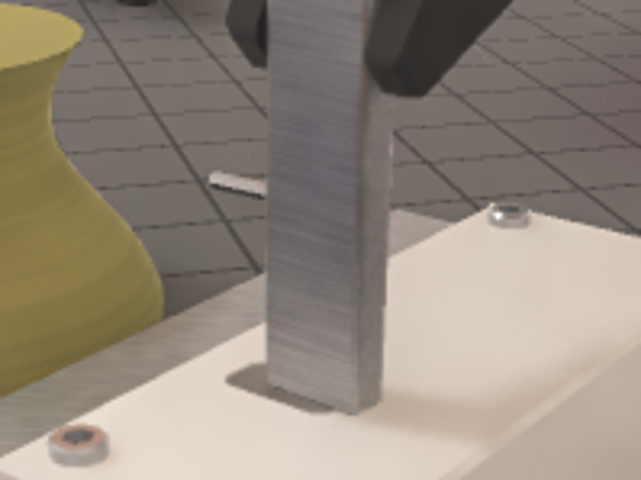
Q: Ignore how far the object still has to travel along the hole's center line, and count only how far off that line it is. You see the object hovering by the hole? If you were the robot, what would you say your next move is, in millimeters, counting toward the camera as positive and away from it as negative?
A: -2 mm
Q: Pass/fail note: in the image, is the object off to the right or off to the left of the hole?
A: Off to the right
